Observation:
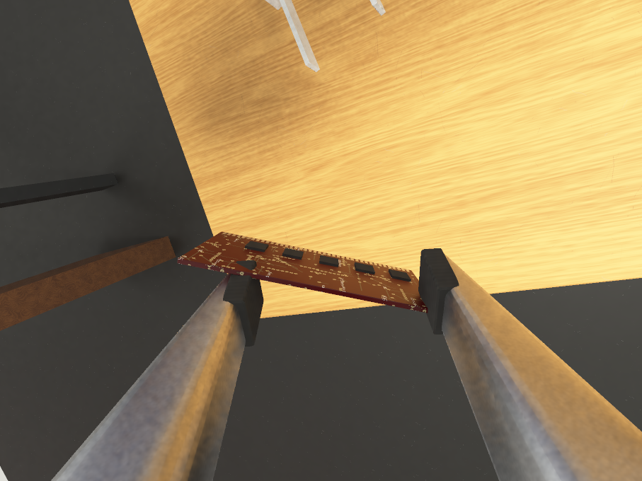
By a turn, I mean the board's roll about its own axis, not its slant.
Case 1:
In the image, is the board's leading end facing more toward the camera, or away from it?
away
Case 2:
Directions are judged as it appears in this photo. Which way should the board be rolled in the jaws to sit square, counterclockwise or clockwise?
counterclockwise
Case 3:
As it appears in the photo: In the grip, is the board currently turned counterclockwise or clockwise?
clockwise
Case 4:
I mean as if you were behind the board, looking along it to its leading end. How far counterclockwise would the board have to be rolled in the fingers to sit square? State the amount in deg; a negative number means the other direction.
16
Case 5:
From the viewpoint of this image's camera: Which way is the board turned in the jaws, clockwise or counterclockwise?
clockwise
